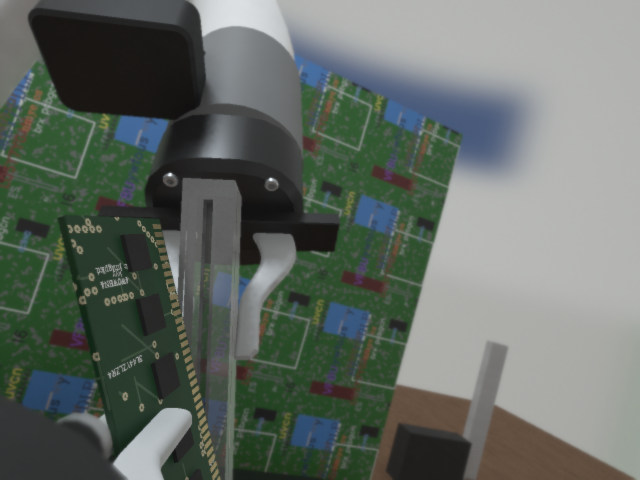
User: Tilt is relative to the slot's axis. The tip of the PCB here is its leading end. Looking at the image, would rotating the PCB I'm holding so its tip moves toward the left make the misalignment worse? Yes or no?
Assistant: No

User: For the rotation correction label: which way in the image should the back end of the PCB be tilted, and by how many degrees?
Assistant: Right, 14°

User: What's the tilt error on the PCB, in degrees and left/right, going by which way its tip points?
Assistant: 14° right

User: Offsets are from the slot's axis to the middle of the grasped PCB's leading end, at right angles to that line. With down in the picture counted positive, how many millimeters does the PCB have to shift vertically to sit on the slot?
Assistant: -5.6 mm

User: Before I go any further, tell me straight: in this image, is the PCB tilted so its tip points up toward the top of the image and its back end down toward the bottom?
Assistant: Yes

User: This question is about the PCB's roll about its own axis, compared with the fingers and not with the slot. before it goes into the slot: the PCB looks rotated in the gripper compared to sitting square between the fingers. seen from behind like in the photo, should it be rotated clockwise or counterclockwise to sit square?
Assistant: clockwise

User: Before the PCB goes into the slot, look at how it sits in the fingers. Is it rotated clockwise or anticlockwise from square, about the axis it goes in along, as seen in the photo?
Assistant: It's rotated anticlockwise from square.

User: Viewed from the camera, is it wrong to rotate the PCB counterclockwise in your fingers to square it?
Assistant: Yes

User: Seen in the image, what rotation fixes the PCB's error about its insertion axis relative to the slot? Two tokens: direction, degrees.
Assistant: clockwise 14

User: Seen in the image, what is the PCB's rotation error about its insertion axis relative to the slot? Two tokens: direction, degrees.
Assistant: anticlockwise 14
